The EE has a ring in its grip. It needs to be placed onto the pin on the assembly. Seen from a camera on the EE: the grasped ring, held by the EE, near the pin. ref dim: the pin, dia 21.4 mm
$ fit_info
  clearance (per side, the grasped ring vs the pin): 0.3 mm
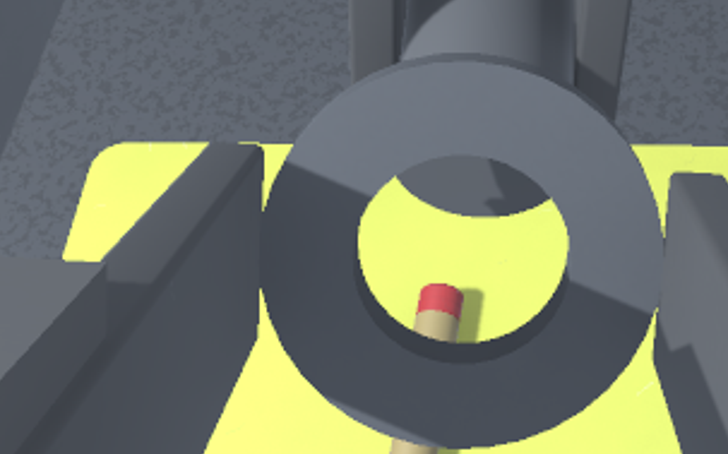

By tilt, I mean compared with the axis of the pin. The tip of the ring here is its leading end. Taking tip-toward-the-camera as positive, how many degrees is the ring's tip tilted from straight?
-33.7 degrees
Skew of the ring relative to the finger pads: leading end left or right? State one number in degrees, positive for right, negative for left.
0.0
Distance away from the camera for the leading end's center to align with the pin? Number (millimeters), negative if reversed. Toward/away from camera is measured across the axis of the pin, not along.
3
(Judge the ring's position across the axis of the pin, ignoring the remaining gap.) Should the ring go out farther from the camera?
Yes
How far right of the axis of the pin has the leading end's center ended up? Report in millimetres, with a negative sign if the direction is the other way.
-1
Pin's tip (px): [480, 157]
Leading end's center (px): [463, 243]
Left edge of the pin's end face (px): [388, 151]
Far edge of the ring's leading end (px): [452, 424]
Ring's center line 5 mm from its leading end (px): [462, 258]
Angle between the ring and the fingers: 0.0 degrees
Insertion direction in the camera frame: [0.02, -0.71, 0.71]
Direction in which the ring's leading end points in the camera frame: [-0.03, -0.20, 0.98]
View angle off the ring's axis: 17.5 degrees
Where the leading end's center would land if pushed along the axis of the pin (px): [470, 137]
